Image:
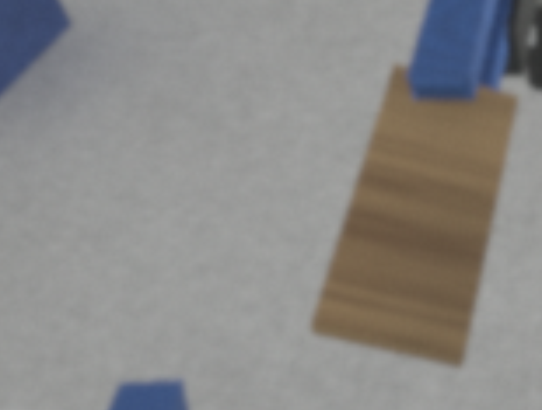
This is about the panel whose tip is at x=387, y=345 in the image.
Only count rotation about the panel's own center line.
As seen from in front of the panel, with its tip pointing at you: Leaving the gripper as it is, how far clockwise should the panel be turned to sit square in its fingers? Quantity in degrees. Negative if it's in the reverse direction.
-19.6
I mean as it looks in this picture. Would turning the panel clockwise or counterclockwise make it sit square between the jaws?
Counterclockwise
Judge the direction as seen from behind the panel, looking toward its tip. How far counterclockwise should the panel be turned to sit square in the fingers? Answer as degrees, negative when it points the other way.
-19.6
